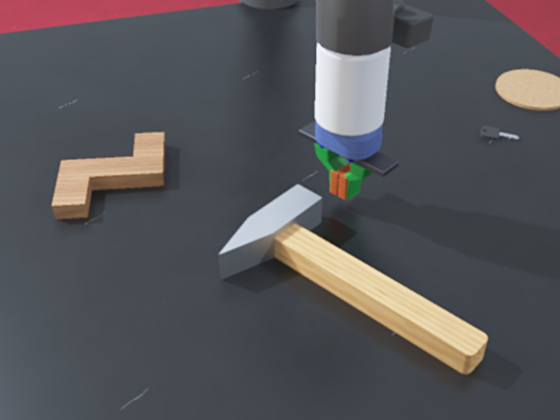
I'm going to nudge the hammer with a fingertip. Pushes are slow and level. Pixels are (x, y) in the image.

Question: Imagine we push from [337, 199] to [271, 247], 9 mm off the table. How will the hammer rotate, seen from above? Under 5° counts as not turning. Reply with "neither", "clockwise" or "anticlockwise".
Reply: neither

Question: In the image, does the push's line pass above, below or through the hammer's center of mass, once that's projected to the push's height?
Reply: Through it

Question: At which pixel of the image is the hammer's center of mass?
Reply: [284, 233]
